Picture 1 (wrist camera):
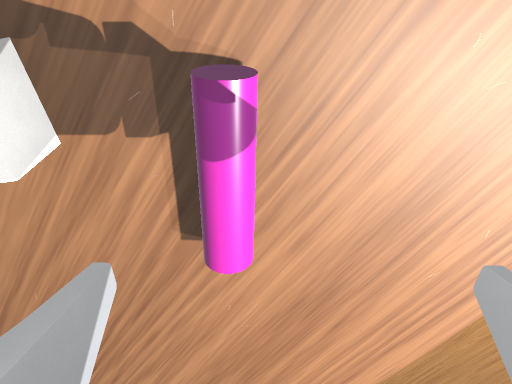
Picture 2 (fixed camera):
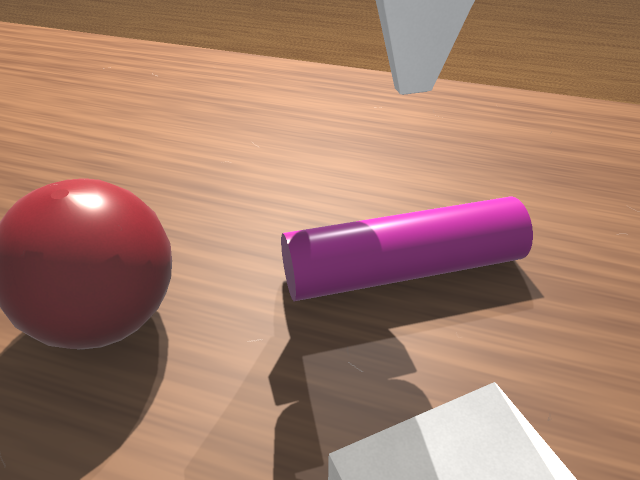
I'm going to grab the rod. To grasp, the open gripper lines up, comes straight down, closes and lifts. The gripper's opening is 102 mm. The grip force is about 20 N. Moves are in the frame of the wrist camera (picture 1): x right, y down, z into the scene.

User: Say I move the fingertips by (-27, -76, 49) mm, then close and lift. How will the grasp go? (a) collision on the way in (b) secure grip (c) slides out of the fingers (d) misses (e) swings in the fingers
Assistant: c

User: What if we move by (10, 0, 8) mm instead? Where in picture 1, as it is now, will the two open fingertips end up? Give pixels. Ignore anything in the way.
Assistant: (158, 268) and (496, 271)

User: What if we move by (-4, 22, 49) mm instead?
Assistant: (150, 300) and (393, 302)

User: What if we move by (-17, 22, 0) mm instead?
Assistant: (53, 351) and (417, 355)

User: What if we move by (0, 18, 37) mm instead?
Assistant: (151, 300) and (418, 302)

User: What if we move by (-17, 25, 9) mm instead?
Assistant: (70, 349) and (402, 352)

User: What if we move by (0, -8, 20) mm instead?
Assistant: (137, 238) and (440, 240)
